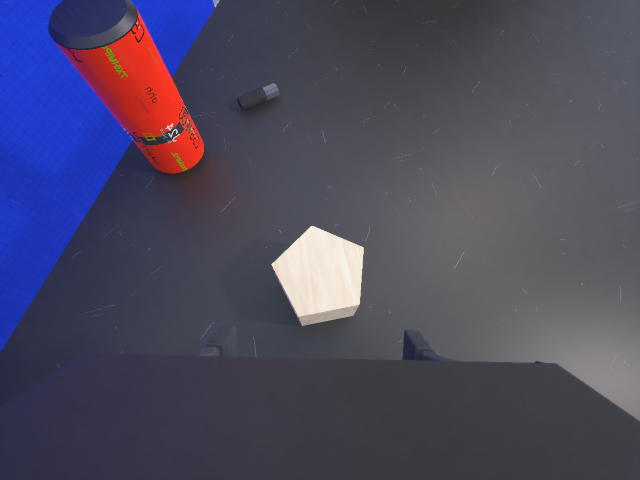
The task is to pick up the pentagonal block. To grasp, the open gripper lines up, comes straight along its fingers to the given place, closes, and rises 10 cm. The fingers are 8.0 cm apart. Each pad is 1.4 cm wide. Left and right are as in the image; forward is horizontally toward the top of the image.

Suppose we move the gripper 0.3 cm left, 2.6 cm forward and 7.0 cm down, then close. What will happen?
It's held firmly, and lifts cleanly.

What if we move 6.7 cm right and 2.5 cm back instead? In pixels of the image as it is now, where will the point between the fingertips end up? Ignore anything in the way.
(467, 403)

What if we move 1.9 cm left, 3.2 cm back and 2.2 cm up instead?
(269, 428)

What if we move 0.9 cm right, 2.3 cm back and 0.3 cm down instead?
(338, 398)

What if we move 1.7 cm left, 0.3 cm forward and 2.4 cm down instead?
(288, 343)
